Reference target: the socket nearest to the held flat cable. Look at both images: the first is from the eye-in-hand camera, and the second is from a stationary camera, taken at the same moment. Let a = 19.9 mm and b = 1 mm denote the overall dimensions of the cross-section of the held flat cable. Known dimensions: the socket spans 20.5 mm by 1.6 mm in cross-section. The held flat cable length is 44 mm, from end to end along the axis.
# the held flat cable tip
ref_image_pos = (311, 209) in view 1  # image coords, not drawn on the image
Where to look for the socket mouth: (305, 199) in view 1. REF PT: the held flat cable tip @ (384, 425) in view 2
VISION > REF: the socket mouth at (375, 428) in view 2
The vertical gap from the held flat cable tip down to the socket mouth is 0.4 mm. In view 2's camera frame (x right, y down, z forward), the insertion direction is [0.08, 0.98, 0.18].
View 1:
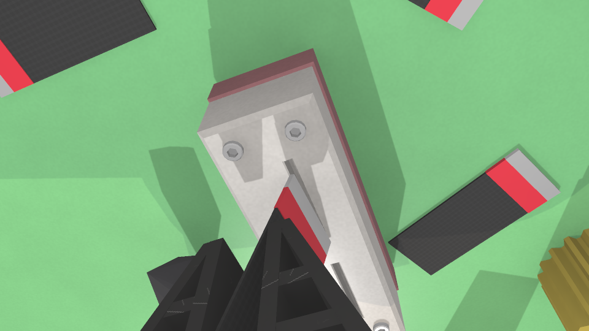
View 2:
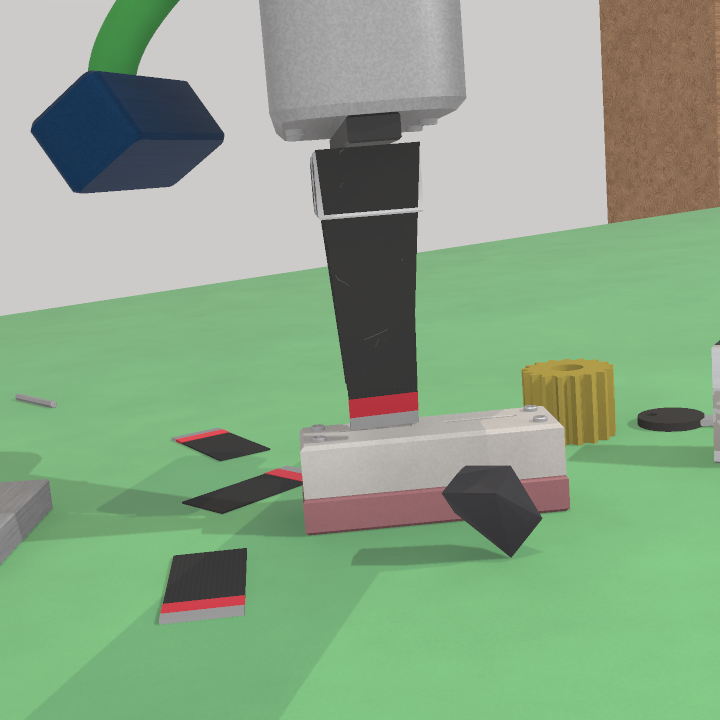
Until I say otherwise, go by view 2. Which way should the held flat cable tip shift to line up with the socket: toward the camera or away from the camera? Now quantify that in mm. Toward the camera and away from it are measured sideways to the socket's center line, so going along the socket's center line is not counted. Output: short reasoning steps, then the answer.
View 2: leading end at (384, 425), socket at (375, 428)
View 1: leading end at (311, 209), socket at (305, 199)
Let g be the gap along the axis, d the offset away from view 2's camera, and s the offset to the right in view 2
s ≈ 2.7 mm
In view 2 it looks 0.5 mm out along the axis: 0.97 g + 0.24 d = 0.5
In view 1 it looks 1.3 mm across the axis (right is positive): 0.96 d + 0.29 s = 1.3
Solving: g = 0.4 mm, d = 0.5 mm
Answer: toward, 0.5 mm

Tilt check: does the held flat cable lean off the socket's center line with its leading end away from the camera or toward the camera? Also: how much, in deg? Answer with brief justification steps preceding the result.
If it were straight, the held flat cable would be seen about 76° from end-on
It's seen about 59° from end-on
Its back end leans 76 - 59 = 17° toward the camera, so its leading end points away from the camera
Answer: away, 17°

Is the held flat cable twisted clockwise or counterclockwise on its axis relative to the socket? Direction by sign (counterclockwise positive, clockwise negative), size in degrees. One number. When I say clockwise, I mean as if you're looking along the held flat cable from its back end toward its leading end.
4

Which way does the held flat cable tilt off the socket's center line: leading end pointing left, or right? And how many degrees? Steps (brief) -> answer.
Leading end at (384, 425)
10 mm back along its center line: (383, 395)
If it were straight, that would be at (382, 391)
The difference has a component of 0.8 px right
At about 3.5 px/mm, that's 0.8 / 3.5 = 0.2 mm
Its back end leans asin(0.2 / 10) = 1° that way, so its leading end points left
Answer: left, 1°

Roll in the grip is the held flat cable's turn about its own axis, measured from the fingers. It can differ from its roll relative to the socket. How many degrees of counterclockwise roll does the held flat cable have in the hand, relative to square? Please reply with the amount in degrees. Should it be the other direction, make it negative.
4

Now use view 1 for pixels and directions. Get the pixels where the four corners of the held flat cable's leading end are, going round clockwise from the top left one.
(289, 174), (294, 173), (331, 241), (327, 242)

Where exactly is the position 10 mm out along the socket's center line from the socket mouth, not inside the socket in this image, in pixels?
(305, 230)

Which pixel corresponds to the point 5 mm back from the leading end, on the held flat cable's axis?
(304, 226)

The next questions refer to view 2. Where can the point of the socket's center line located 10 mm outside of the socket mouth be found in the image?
(372, 394)

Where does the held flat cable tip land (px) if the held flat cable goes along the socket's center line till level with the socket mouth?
(384, 426)

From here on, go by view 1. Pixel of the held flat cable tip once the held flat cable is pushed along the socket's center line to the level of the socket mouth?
(311, 208)
